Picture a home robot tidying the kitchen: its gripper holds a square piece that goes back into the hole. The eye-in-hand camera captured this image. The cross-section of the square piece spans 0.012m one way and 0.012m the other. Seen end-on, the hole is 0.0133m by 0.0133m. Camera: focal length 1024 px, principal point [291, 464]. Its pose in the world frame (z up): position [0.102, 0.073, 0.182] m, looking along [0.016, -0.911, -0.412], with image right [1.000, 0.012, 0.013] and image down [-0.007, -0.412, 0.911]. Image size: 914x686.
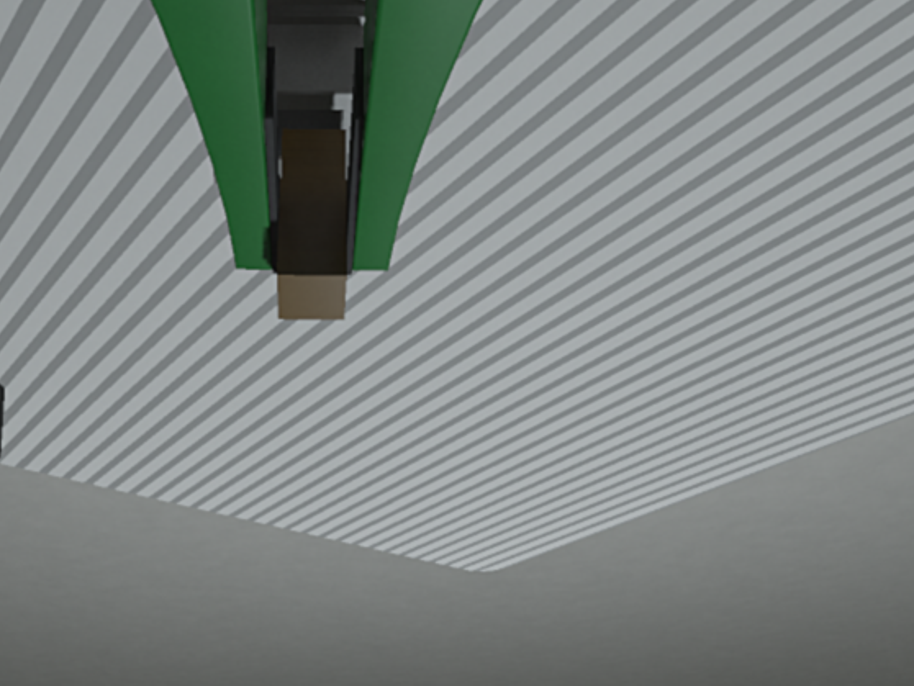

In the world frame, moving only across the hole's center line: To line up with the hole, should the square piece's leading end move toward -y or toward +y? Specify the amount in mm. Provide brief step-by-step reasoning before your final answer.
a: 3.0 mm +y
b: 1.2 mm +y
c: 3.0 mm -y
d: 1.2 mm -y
Move to the right ≈ -1.3 mm, along [1.00, 0.05, 0.00]
Move away from the viewer ≈ 2.9 mm, along [0.05, -1.00, 0.00]
y: -1.3 × 0.05 + 2.9 × -1.0 = -3.0 mm
Answer: c

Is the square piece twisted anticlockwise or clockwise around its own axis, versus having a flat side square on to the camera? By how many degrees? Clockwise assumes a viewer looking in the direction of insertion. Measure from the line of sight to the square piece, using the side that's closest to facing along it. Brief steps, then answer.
Across its tip, its midline runs from [282, 153] to [344, 153]
Square to the camera, that would run from [282, 153] to [344, 154]
So it's rolled about 0°
Answer: 0°

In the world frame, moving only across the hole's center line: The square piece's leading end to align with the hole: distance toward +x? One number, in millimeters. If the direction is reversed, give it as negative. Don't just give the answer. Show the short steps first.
Move to the right ≈ -1.3 mm, along [1.00, 0.05, 0.00]
Move away from the viewer ≈ 2.9 mm, along [0.05, -1.00, 0.00]
x: -1.3 × 1.0 + 2.9 × 0.05 = -1.2 mm
Answer: -1.2

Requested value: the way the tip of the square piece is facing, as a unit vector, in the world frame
[0.04, -0.11, -0.99]

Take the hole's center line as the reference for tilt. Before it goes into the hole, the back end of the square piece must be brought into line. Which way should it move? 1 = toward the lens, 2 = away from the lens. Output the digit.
2

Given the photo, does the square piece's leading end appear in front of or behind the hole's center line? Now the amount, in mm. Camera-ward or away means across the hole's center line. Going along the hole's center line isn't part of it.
2.9 mm in front

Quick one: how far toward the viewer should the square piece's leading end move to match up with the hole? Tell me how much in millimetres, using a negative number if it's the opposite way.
-2.9

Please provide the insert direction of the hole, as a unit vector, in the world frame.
[0.00, 0.00, -1.00]

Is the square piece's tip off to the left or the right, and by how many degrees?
The right, 2°

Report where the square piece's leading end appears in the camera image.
[313, 153]

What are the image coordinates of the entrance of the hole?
[307, 135]

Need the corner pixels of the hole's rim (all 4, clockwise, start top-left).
[273, 111], [342, 111], [338, 158], [273, 158]

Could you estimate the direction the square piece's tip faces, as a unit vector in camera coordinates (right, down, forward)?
[0.02, -0.86, 0.51]

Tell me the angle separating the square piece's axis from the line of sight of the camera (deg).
42

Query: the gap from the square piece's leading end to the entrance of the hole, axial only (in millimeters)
7.3

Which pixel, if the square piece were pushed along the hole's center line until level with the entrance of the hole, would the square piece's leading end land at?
[313, 124]

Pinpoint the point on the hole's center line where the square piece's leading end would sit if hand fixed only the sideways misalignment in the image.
[307, 164]

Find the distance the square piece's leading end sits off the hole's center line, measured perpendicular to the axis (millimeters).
3.2
